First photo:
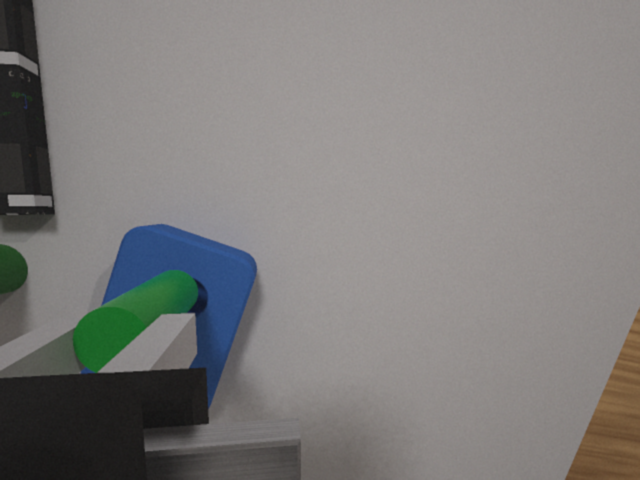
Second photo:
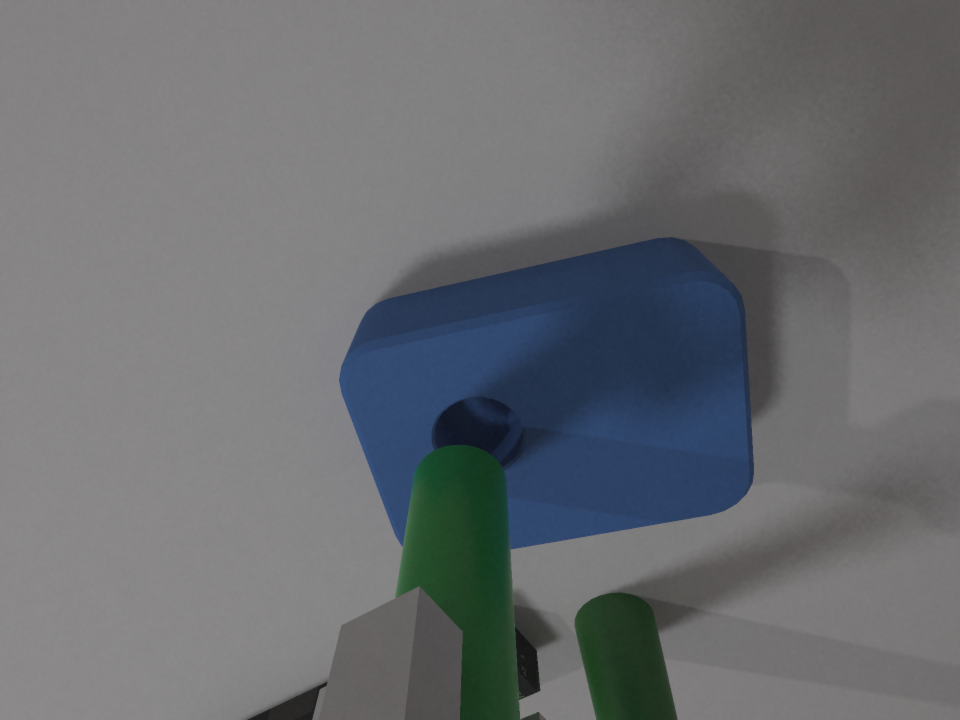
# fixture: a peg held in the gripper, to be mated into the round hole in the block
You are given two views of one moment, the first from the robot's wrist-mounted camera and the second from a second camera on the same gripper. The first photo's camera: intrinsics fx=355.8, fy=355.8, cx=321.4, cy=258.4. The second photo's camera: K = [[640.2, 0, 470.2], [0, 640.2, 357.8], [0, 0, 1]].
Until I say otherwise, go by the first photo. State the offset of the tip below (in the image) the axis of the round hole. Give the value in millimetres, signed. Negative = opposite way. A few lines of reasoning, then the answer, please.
Tip at [174, 291], round hole at [185, 298]
Gap along the axis ≈ 9.9 mm
Pushed straight in, it lands at [181, 286]
Its miss has a component of 11.9 px toward the top of the picture
Scale that way ≈ 2.26 px/mm
Offset = 11.9 / 2.26 = 5.3 mm
Answer: -5.3
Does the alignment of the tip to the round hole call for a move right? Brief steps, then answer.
Tip at [174, 291], round hole at [185, 298]
Gap along the axis ≈ 9.9 mm
Pushed straight in, it lands at [181, 286]
Its miss has a component of 3.4 px left
Scale that way ≈ 2.4 px/mm
Offset = 3.4 / 2.4 = 1.4 mm
Answer: yes
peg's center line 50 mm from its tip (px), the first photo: [121, 334]
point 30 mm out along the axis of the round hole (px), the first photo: [163, 319]
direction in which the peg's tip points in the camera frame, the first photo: [-0.12, -0.13, 0.98]
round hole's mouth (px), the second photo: [478, 437]
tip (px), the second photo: [459, 483]
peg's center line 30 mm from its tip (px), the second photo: [453, 606]
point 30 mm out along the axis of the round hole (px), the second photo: [477, 539]
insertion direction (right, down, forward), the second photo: [0.02, -0.44, 0.90]
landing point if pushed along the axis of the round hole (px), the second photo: [461, 454]
